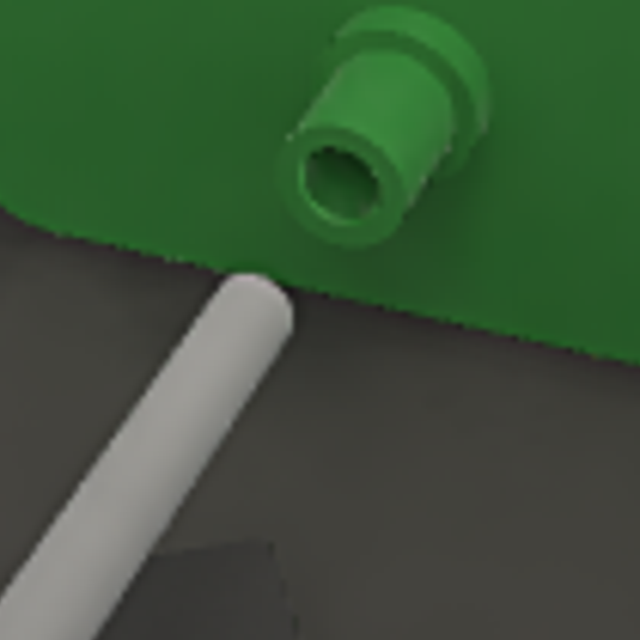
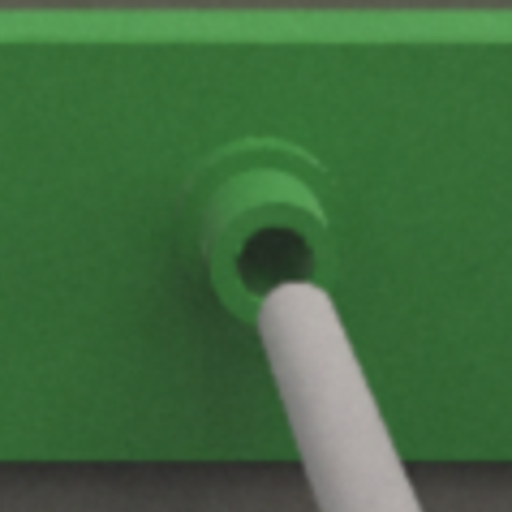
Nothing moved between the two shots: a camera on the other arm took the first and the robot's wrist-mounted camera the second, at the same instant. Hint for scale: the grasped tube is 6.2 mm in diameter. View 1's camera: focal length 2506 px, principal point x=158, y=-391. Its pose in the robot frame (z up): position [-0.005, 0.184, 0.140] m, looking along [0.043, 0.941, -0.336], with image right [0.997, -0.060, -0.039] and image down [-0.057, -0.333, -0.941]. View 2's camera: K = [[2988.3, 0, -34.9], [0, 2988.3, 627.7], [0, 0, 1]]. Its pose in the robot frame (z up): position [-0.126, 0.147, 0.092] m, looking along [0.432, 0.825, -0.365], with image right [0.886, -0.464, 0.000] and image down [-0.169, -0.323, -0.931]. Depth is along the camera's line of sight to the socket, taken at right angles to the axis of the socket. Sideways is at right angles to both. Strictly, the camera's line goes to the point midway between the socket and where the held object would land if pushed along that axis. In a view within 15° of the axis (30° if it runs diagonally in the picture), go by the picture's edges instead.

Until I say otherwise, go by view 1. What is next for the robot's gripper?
It's lined up and straight, so push it straight in.
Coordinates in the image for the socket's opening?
x=339, y=186
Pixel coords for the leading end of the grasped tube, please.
x=255, y=310
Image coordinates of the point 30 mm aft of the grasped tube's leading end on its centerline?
x=82, y=567
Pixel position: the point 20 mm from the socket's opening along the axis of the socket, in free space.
x=247, y=324
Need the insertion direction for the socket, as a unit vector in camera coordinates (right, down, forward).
[0.41, -0.32, 0.85]
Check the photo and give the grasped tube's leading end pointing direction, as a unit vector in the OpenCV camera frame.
[0.41, -0.32, 0.85]
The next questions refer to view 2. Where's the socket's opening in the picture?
x=274, y=265
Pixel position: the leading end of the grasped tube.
x=296, y=319
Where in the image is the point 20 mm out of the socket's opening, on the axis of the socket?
x=298, y=327
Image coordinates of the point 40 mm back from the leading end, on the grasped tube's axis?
x=355, y=475
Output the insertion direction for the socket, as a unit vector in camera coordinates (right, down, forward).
[0.00, -0.37, 0.93]
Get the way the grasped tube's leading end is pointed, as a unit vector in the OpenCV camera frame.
[0.00, -0.37, 0.93]
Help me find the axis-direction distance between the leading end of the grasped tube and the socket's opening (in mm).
18 mm
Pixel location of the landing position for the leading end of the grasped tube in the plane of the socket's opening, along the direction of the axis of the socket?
x=274, y=263
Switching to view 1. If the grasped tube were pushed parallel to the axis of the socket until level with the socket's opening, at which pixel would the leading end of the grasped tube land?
x=339, y=184
